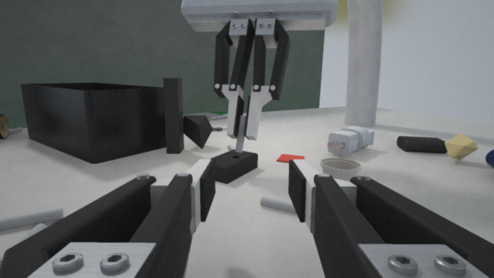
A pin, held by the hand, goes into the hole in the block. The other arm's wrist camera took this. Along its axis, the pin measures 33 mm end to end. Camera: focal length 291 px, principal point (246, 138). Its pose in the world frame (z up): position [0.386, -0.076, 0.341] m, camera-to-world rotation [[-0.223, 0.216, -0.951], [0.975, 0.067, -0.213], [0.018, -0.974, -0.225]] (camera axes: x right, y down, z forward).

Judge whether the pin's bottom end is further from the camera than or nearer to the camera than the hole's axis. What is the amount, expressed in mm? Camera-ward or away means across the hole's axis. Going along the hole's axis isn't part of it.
Unclear from this view: probably between 14.0 mm nearer and 0.0 mm. A closer look or another angle would help.
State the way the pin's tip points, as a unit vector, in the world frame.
[0.15, -0.11, -0.98]
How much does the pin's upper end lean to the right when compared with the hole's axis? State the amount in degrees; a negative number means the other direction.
8
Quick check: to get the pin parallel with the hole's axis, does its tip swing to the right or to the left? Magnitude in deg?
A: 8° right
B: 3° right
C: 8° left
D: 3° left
A
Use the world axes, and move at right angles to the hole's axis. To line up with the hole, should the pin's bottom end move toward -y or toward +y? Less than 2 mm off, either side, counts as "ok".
-y
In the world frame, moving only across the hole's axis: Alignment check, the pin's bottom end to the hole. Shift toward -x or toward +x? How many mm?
Can't tell exactly from this view: somewhere between 6.0 mm -x and 5.0 mm +x. A closer look or another angle would help.
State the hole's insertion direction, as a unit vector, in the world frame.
[0.00, 0.00, -1.00]
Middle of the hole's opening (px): (235, 157)
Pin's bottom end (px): (238, 151)
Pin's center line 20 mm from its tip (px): (242, 130)
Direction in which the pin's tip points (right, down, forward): [-0.16, 0.98, 0.11]
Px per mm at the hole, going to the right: 1.1
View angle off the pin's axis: 81°
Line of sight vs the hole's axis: 73°
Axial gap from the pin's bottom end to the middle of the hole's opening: 5.9 mm
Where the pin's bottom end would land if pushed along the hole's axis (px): (238, 157)
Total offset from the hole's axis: 3.6 mm
